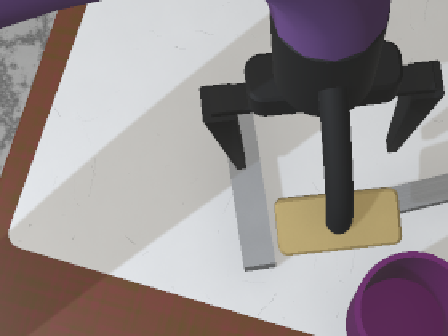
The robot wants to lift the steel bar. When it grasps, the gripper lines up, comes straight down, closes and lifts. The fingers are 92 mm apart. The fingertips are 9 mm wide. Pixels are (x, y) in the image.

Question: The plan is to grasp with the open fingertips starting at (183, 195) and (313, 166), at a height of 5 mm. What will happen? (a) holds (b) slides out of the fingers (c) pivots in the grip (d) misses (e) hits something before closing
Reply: a
